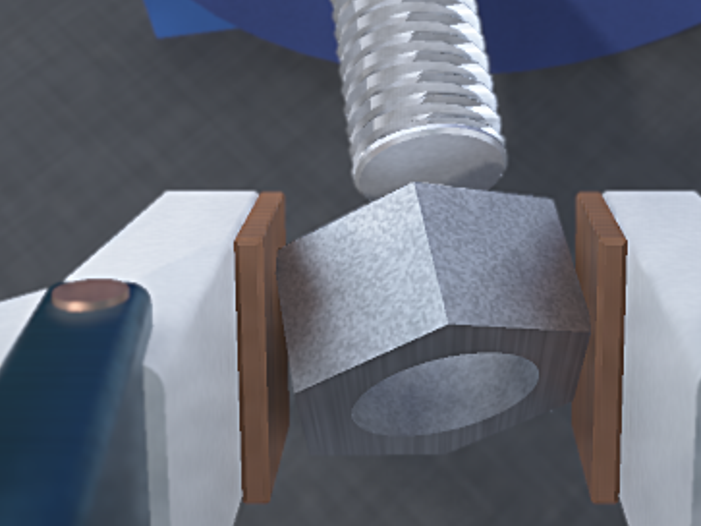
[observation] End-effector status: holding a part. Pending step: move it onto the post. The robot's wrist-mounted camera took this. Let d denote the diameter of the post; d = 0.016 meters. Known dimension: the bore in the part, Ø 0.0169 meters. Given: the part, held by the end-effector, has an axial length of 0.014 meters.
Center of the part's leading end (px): (414, 262)
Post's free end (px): (431, 175)
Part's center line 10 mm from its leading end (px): (437, 359)
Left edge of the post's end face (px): (359, 186)
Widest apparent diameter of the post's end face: 145 px
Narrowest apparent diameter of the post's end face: 76 px
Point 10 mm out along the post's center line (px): (446, 264)
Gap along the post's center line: 9 mm
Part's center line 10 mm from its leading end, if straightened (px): (429, 361)
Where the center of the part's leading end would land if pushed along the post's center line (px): (402, 179)
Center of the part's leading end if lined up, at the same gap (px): (445, 258)
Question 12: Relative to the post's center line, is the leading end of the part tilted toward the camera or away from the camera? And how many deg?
0 degrees
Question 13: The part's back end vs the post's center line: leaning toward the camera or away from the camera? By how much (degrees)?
0 degrees
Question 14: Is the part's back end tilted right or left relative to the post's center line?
Right
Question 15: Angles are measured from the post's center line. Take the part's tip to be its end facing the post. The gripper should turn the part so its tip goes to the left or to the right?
So the tip goes to the right.
